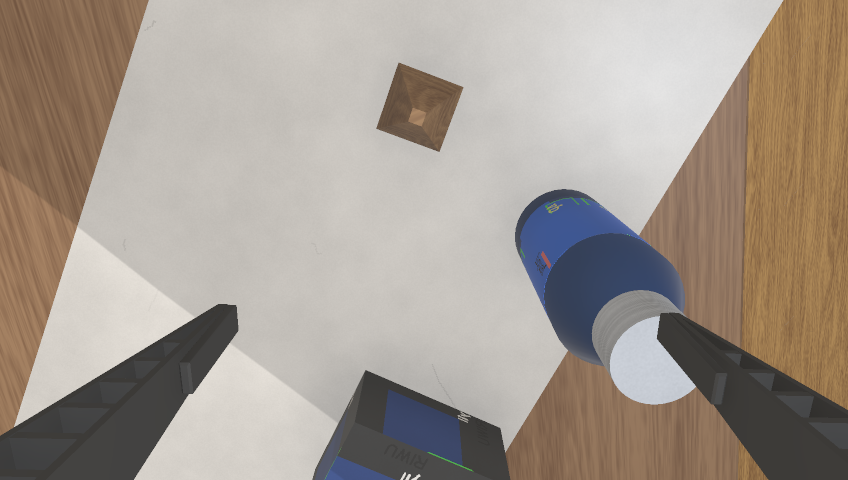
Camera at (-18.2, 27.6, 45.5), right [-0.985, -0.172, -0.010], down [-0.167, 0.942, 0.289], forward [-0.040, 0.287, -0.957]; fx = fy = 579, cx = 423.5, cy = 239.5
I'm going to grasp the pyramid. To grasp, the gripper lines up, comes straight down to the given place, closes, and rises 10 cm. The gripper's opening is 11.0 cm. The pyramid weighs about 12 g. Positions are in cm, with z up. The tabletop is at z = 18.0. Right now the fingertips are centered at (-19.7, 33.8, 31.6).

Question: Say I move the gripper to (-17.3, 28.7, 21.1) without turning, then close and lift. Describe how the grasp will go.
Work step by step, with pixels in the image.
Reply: Open fingertips: (269, 86) and (539, 91)
Their height above the table: 3.1 cm
Way in: clear.
The fingers overlap it by 1.0 cm from their tips.
They only catch its edge, so the first finger pushes it aside.
Answer: A finger catches its edge, and pushes it aside.

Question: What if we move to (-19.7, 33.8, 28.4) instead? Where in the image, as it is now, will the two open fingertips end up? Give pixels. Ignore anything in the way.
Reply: (269, 276) and (620, 282)
